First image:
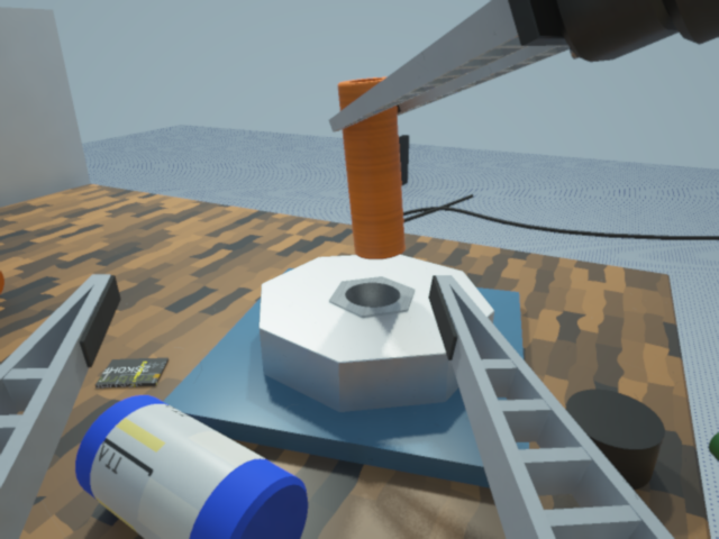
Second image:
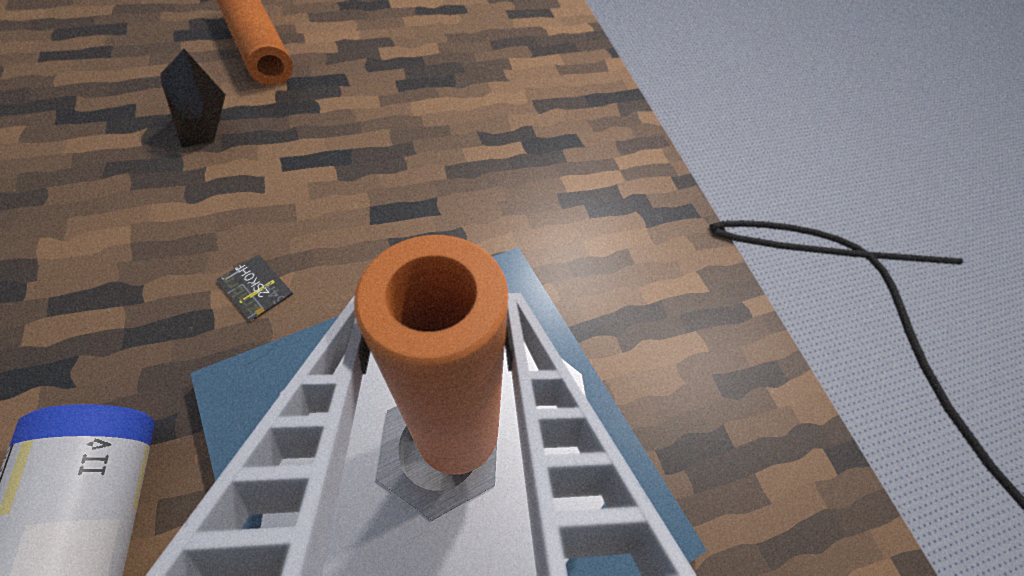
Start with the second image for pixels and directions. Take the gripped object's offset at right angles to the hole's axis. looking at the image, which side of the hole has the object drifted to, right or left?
right
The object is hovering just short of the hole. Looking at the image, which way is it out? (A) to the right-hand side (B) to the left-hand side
A
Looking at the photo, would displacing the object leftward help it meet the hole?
Yes
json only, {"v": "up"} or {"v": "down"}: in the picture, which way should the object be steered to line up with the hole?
{"v": "down"}
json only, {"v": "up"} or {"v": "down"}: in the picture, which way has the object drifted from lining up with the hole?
{"v": "up"}
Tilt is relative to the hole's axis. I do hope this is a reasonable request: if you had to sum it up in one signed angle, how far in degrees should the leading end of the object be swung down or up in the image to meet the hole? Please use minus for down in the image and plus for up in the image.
+4°
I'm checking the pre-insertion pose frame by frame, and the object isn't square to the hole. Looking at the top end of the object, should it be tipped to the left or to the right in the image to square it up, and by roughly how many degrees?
To the right, about 4°
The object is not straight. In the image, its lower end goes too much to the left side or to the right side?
right
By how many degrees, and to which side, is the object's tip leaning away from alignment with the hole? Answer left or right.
4 degrees, right
